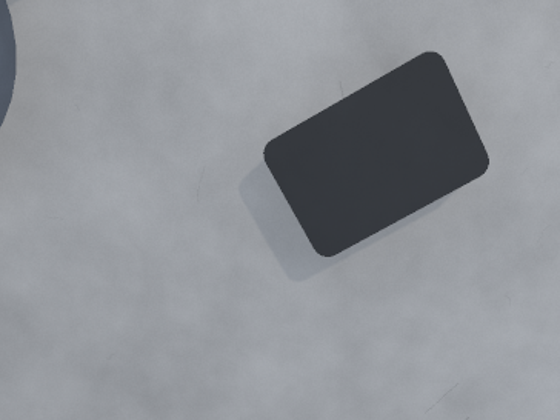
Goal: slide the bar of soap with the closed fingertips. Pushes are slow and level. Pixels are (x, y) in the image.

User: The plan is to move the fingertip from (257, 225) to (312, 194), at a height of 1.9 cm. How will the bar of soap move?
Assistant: It slides along with almost no turn.
